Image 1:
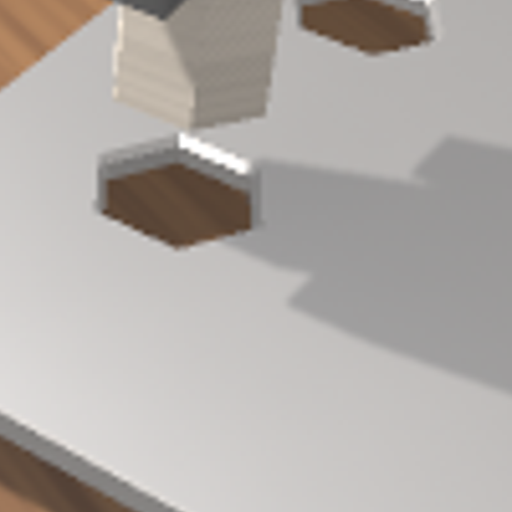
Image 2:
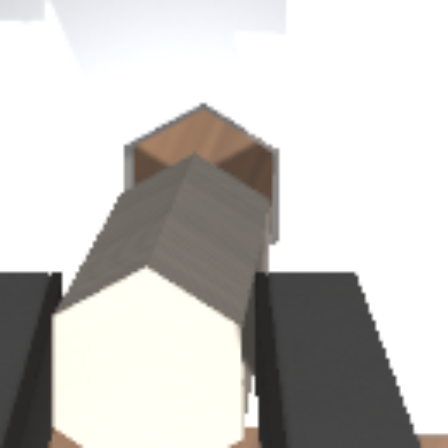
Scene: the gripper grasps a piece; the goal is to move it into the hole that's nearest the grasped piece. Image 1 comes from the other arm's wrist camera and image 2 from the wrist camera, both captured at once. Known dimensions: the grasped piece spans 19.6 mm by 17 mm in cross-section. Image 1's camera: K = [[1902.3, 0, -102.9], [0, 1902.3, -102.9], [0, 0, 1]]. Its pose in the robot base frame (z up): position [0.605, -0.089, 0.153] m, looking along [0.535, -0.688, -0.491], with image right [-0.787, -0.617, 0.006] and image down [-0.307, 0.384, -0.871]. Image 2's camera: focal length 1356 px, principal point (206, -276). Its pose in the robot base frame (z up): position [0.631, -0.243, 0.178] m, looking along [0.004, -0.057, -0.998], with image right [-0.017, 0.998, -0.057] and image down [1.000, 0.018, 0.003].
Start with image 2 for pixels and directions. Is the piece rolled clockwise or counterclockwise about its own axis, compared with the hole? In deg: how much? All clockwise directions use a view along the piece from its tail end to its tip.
Counterclockwise, 1°

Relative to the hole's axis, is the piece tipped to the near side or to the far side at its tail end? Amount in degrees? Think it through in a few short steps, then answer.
Tip at (194, 240)
30 mm back along its center line: (149, 369)
If it were straight, that would be at (172, 369)
The difference has a component of 5.0 px to the far side
At about 11.11 px/mm, that's 5.0 / 11.11 = 0.5 mm
Its tail end leans asin(0.5 / 30) = 1° that way, so its tip points to the near side
So: Far side, 1°

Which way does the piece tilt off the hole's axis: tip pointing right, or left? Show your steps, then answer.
Tip at (194, 240)
30 mm back along its center line: (149, 369)
If it were straight, that would be at (172, 369)
The difference has a component of 23.2 px left
At about 11.2 px/mm, that's 23.2 / 11.2 = 2.1 mm
Its tail end leans asin(2.1 / 30) = 4° that way, so its tip points right
So: Right
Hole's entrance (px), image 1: (179, 189)
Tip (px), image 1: (188, 85)
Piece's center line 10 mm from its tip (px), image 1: (198, 9)
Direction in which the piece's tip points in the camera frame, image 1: [-0.05, 0.90, 0.44]
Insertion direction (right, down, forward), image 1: [-0.01, 0.87, 0.49]
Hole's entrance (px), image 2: (201, 193)
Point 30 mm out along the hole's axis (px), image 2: (183, 297)
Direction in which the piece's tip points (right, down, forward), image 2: [0.13, -0.01, 0.99]
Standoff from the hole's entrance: 15.0 mm
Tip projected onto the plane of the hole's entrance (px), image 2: (202, 193)
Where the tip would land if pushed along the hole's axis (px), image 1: (178, 189)
